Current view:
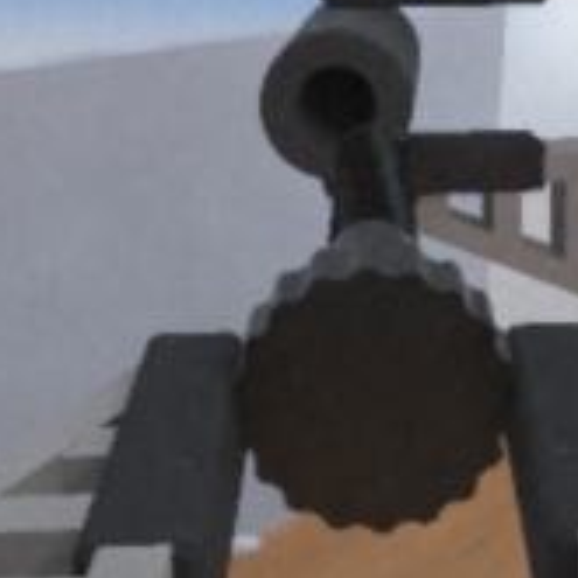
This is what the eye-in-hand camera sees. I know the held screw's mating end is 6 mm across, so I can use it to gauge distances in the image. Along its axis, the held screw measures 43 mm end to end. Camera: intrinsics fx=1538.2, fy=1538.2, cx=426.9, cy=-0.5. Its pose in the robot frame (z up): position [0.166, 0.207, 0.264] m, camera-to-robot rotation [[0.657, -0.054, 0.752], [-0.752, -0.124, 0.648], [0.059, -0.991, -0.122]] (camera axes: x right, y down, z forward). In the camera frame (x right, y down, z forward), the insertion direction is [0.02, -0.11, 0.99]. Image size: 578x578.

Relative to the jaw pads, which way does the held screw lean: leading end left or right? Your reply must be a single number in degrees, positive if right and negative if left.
0

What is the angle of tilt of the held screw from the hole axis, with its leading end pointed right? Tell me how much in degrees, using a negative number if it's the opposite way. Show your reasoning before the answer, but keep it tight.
Leading end at (372, 160)
30 mm back along its center line: (373, 304)
If it were straight, that would be at (345, 267)
The difference has a component of 27.8 px right
At about 17.03 px/mm, that's 27.8 / 17.03 = 1.6 mm
Its rear end leans asin(1.6 / 30) = 3° that way, so its leading end points left
=> -3

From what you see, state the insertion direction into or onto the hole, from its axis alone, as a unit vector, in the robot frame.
[0.76, 0.64, -0.02]

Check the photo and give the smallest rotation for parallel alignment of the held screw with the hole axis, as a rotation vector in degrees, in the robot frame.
[-3, 3, -3]

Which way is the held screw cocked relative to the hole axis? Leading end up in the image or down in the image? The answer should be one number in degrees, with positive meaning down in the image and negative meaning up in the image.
-4

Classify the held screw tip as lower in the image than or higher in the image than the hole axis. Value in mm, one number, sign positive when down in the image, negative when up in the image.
1.4

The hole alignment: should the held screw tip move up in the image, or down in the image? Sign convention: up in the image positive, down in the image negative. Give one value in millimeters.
1.4

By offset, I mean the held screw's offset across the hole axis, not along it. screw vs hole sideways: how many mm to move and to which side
4.1 mm, left

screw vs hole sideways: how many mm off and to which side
4.1 mm, right

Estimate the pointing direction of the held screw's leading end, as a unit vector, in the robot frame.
[0.72, 0.69, 0.06]
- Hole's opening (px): (335, 105)
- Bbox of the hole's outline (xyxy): [295, 65, 376, 146]
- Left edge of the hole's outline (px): (294, 105)
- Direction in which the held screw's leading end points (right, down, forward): [-0.04, -0.18, 0.98]
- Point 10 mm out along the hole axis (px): (326, 127)

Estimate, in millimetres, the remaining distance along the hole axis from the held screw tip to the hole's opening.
Hard to tell from nearly end-on: roughly 7 to 22 mm. A side view would help.
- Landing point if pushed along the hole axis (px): (382, 121)
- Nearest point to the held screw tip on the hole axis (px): (319, 142)
